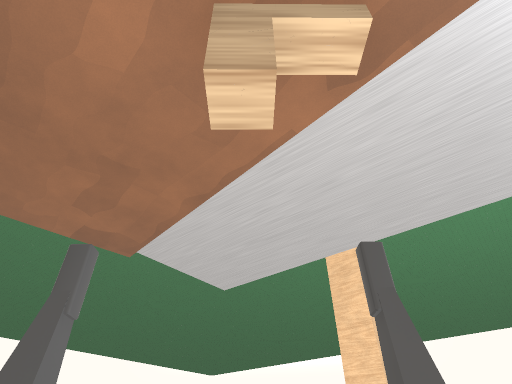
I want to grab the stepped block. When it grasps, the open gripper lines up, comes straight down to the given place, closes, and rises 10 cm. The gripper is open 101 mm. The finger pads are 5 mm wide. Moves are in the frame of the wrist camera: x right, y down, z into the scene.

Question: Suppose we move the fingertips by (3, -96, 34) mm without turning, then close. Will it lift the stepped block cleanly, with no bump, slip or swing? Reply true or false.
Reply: true

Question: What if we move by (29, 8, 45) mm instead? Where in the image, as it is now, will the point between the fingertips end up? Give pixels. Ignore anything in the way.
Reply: (290, 247)

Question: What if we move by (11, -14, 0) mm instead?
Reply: (255, 210)

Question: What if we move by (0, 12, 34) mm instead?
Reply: (233, 259)

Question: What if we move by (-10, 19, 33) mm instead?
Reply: (213, 274)

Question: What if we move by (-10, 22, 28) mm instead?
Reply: (212, 282)

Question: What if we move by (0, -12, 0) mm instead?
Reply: (227, 215)

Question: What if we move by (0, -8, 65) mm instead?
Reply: (237, 214)
